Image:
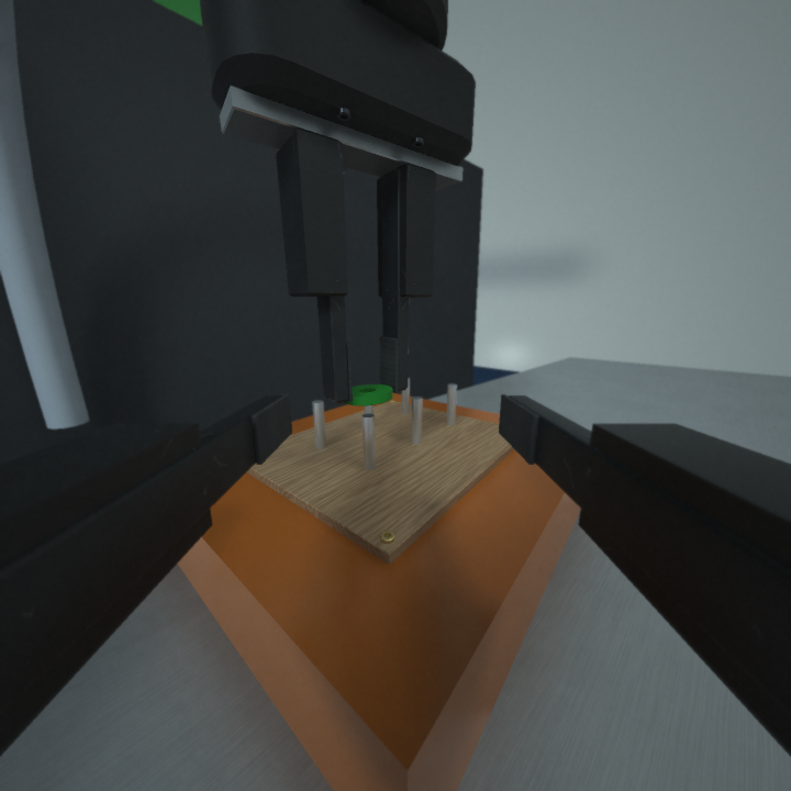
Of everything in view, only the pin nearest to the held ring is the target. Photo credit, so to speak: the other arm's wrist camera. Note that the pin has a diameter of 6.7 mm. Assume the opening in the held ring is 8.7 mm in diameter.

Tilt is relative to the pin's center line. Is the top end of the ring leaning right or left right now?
Left

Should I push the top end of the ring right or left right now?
Right

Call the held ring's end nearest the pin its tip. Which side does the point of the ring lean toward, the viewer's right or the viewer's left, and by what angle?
The viewer's right, 3°
